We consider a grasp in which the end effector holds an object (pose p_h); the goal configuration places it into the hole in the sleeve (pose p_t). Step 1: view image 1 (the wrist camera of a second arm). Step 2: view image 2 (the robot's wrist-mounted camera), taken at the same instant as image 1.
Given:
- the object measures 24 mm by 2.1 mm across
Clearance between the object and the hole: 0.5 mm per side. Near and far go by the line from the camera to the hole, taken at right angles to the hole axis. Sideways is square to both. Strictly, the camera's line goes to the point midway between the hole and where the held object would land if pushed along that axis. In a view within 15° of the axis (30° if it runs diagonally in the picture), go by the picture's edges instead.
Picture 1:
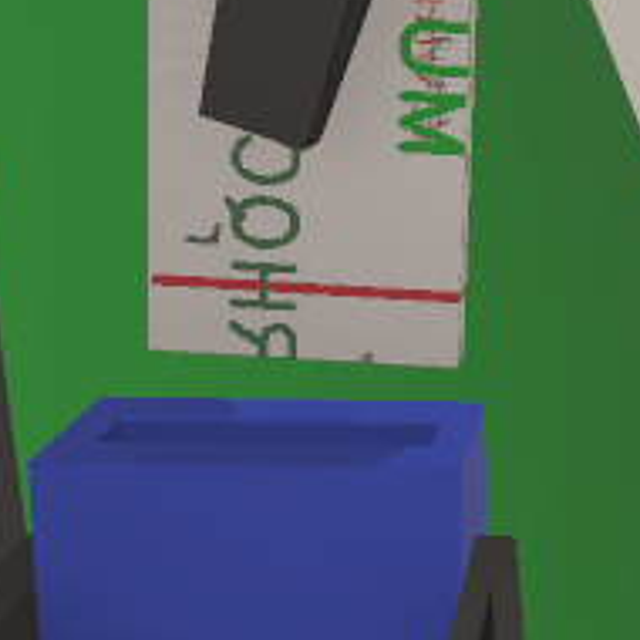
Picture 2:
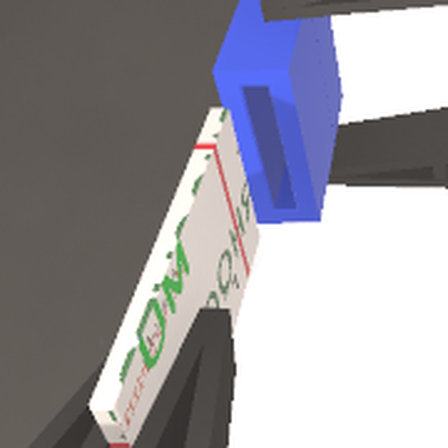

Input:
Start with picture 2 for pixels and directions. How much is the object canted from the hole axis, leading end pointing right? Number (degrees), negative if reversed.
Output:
2
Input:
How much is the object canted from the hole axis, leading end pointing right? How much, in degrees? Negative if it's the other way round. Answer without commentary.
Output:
2
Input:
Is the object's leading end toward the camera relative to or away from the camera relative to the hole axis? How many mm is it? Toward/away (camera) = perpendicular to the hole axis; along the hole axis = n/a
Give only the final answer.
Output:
toward, 1 mm
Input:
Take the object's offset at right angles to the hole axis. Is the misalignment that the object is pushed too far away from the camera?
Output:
No
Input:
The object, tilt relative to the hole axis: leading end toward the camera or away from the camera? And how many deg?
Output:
away, 2°
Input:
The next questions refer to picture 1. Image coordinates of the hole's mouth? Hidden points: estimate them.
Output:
(270, 430)
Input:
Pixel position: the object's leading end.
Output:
(307, 354)
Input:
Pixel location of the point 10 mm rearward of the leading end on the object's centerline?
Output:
(310, 230)
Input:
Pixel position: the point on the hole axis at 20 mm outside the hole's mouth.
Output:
(260, 175)
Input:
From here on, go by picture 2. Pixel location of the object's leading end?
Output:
(237, 175)
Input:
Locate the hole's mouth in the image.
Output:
(271, 153)
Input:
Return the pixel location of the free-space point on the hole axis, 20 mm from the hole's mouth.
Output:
(231, 305)
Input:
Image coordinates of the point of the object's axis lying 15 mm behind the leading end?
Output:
(199, 290)
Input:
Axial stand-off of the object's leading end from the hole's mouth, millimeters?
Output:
5 mm
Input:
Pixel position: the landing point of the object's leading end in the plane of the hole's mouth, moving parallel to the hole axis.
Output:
(247, 144)
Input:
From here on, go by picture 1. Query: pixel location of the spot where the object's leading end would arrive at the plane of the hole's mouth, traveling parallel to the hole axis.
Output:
(309, 411)
